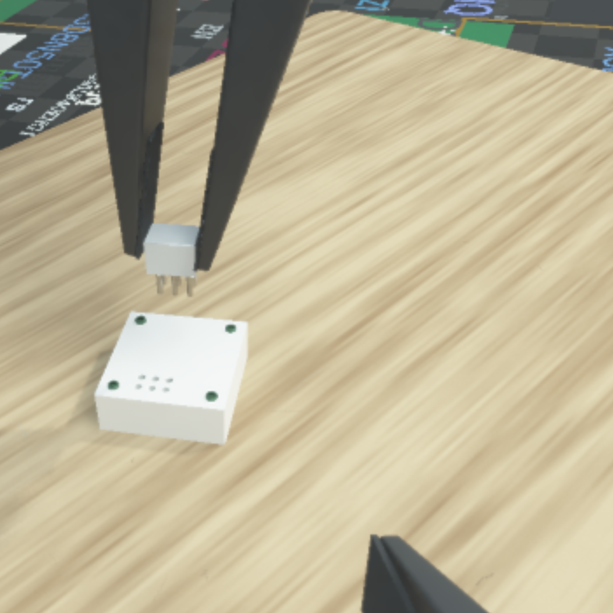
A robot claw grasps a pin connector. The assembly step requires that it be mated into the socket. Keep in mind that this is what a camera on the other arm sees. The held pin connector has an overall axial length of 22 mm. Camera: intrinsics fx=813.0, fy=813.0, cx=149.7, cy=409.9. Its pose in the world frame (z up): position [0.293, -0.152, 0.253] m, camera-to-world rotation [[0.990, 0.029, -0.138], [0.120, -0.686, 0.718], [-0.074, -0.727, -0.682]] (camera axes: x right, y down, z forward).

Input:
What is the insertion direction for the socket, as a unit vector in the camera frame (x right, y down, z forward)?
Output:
[0.07, 0.73, 0.68]
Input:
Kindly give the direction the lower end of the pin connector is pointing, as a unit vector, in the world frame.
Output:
[0.01, 0.04, -1.00]
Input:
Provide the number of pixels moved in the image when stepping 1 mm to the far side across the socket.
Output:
1.8
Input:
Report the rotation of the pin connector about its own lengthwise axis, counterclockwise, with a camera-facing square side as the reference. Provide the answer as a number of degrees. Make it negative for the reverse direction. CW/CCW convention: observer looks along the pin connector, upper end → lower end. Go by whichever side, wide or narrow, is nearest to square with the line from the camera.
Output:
-15
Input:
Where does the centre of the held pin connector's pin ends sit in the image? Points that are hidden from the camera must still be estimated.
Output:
(176, 289)
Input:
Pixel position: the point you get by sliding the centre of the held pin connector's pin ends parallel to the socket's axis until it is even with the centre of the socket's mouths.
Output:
(182, 371)
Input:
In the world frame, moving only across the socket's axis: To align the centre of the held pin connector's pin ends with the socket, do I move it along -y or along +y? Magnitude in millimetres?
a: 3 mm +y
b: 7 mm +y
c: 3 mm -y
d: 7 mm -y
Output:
d
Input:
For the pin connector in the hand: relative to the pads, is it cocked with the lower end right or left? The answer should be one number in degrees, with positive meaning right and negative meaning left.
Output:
+8
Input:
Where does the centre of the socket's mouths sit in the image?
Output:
(153, 383)
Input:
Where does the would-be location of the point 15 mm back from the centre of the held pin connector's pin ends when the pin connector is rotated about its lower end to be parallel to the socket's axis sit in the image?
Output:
(174, 250)
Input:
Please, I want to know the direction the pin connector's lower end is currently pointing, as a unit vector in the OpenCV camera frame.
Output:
[0.09, 0.70, 0.71]
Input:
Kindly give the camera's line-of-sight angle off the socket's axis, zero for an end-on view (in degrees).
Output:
49
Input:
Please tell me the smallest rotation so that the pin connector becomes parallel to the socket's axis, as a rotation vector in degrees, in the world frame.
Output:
[-2, 0, 0]
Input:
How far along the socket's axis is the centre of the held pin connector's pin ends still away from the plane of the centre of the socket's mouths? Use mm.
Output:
36 mm
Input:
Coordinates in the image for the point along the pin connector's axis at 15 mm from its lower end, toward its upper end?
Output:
(174, 251)
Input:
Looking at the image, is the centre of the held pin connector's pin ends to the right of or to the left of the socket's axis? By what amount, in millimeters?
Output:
11 mm right
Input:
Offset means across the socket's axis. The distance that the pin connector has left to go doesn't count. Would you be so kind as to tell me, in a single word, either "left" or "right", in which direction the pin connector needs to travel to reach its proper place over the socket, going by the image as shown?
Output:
left
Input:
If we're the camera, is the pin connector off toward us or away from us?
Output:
away from us
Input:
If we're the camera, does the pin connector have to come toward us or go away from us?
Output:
toward us
